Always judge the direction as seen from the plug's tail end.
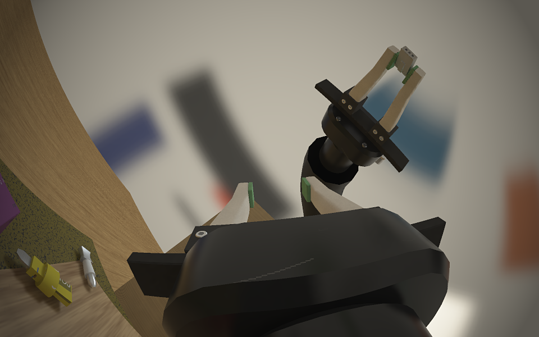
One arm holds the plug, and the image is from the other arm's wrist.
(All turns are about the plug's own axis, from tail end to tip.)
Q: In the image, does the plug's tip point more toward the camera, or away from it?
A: Toward
